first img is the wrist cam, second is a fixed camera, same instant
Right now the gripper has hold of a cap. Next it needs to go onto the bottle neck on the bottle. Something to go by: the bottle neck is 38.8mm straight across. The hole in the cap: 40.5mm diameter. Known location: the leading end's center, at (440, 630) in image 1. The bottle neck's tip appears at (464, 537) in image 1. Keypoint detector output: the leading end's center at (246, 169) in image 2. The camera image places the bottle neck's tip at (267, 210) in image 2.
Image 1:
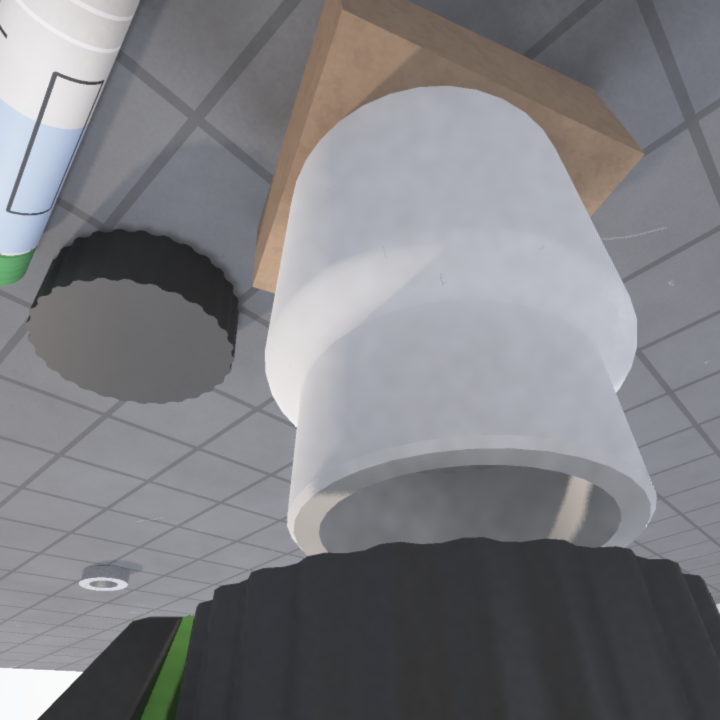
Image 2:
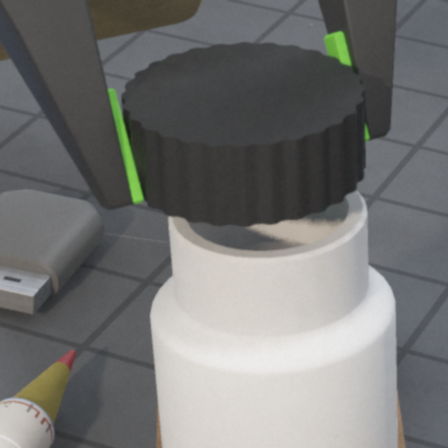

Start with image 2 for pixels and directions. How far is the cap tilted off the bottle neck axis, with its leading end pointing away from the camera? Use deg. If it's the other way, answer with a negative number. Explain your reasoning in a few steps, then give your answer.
If it were straight, the cap would be seen about 62° from end-on
It's seen about 63° from end-on
Its back end leans 63 - 62 = 1° further from the camera, so its leading end points nearer to the camera
Answer: -1

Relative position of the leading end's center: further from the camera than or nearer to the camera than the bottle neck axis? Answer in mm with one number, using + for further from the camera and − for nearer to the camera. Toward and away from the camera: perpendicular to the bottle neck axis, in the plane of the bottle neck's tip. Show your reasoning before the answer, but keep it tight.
Image 2: leading end at (246, 169), bottle neck at (267, 210)
Image 1: leading end at (440, 630), bottle neck at (464, 537)
Let g be the gap along the axis, d the offset away from image 2's camera, and s the offset to the right in image 2
s ≈ -3.6 mm
In image 2 it looks 8.0 mm out along the axis: 0.88 g + 0.48 d = 8.0
In image 1 it looks 8.2 mm out along the axis: 0.93 g - 0.3 d + 0.2 s = 8.2
Solving: g = 9.4 mm, d = -0.6 mm
Answer: -0.6

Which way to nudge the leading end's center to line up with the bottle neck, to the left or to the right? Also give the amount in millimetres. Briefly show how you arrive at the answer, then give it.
Leading end at (246, 169), bottle neck at (267, 210)
Gap along the axis ≈ 9.5 mm
Pushed straight on, it lands at (248, 212)
Its miss has a component of 18.7 px to the left
Scale that way ≈ 5.14 px/mm
Offset = 18.7 / 5.14 = 3.6 mm
Answer: right, 3.6 mm

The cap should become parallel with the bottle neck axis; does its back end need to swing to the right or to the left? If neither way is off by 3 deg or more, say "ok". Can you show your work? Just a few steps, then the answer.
Leading end at (246, 169)
10 mm back along its center line: (244, 122)
If it were straight, that would be at (243, 122)
The difference has a component of 1.0 px to the right
At about 5.27 px/mm, that's 1.0 / 5.27 = 0.2 mm
Its back end leans asin(0.2 / 10) = 1° that way, so its leading end points to the left
Answer: ok
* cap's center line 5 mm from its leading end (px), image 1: (447, 692)
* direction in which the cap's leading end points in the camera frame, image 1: [-0.01, -0.76, 0.66]
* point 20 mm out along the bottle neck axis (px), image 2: (262, 117)
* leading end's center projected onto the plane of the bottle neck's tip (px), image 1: (432, 533)

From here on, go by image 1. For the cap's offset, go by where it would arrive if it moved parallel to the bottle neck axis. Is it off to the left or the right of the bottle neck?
left
